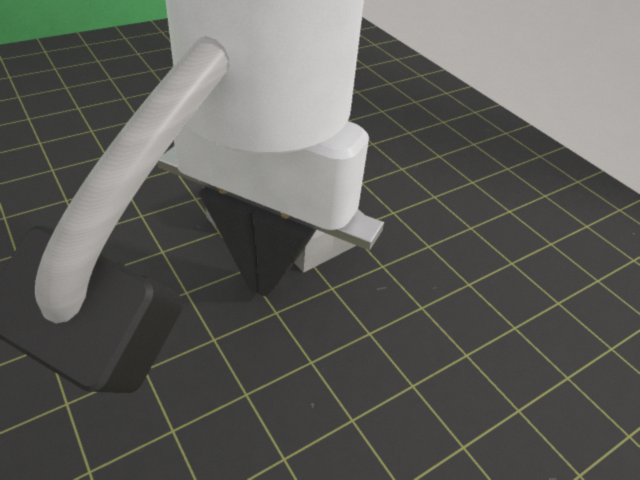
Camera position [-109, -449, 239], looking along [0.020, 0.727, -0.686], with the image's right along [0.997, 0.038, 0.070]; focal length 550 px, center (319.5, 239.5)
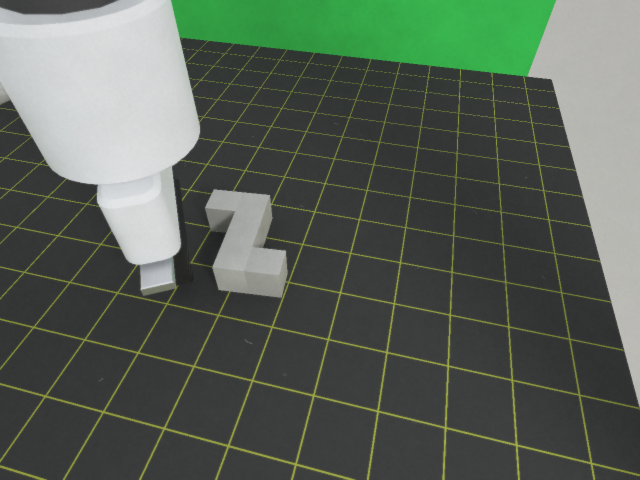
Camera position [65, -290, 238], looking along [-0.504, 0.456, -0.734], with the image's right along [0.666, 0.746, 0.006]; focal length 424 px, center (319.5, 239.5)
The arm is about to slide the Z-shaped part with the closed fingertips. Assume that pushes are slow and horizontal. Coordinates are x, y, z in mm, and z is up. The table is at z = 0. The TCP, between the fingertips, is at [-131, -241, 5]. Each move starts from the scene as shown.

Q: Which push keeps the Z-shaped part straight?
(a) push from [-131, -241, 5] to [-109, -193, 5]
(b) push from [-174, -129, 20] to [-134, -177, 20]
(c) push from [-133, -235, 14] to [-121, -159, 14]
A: (b)

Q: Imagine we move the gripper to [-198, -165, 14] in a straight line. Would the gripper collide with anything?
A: Yes.

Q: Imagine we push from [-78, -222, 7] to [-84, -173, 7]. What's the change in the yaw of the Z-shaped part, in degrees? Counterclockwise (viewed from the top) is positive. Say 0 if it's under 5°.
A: 39

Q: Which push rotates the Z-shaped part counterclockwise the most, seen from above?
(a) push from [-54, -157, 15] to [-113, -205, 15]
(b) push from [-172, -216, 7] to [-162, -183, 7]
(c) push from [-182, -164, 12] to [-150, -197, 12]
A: (c)

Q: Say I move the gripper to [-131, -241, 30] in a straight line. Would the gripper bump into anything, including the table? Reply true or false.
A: false

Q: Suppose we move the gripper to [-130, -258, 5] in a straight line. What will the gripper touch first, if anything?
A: Nothing

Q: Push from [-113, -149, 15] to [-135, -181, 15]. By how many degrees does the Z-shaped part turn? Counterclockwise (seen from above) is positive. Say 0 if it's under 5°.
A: 27

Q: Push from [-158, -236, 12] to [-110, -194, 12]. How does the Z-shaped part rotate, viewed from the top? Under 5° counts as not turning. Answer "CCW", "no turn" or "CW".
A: CCW

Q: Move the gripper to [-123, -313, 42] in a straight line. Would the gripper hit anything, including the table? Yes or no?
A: No

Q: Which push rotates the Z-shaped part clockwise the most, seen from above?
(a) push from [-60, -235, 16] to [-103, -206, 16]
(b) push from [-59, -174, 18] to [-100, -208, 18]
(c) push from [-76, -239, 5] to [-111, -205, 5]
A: (b)
